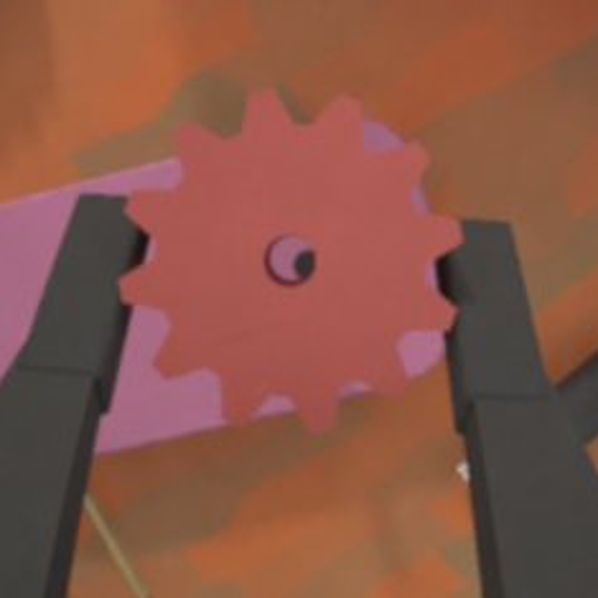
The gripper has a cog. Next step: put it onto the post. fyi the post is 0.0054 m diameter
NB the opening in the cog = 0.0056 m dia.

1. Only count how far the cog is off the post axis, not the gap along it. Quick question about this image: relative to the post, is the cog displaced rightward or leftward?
It's displaced leftward.

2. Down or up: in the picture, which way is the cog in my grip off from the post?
up

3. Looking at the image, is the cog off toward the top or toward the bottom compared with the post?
It's off toward the top of the image.
